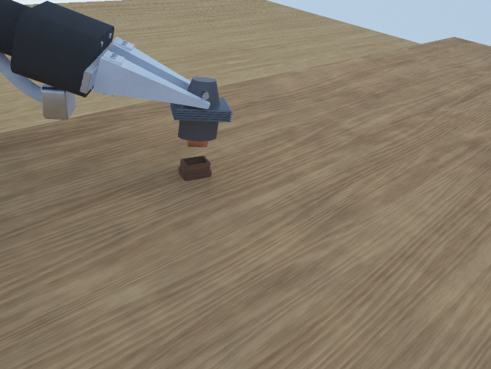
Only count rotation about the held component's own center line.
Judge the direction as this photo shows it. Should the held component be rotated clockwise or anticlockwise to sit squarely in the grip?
clockwise
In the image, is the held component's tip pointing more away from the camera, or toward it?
away
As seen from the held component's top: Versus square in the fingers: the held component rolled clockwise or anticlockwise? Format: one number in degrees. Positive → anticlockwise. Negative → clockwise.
13
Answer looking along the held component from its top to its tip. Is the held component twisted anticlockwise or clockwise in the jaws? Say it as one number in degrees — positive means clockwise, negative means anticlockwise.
-13
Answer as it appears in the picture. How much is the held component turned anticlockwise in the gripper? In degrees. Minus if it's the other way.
13
